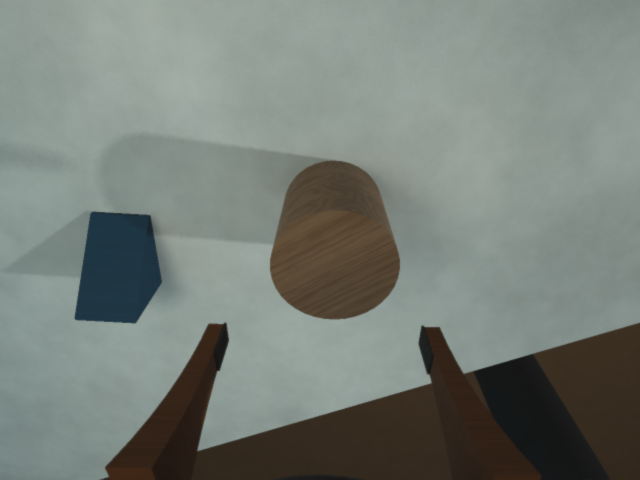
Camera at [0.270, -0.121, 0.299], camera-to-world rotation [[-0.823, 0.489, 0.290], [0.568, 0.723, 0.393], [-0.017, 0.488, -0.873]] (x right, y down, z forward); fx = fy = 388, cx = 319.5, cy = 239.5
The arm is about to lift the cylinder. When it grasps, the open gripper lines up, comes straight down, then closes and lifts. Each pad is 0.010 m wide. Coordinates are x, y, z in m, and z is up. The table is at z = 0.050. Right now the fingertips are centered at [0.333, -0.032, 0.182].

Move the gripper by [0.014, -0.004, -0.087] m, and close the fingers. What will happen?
A finger hits the cylinder on the way in.

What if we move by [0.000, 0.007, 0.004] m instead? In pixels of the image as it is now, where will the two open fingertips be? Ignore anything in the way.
[237, 349] and [430, 352]

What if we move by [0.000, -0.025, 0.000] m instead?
[184, 289] and [388, 292]

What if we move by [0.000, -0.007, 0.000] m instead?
[216, 320] and [411, 323]

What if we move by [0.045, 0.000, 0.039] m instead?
[104, 464] and [325, 469]
